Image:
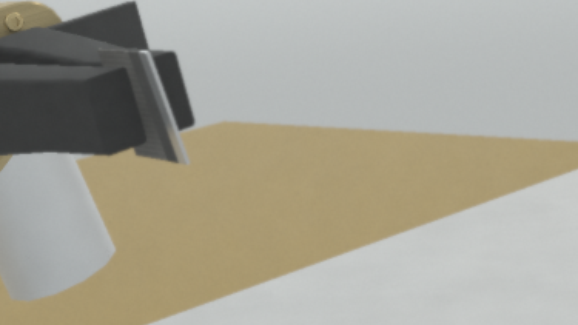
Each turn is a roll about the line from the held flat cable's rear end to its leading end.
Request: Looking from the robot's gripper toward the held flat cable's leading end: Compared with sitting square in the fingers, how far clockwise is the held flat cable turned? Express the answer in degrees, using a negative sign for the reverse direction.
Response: +5
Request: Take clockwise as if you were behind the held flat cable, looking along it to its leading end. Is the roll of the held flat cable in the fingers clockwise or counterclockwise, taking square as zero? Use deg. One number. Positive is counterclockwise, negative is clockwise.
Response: -5
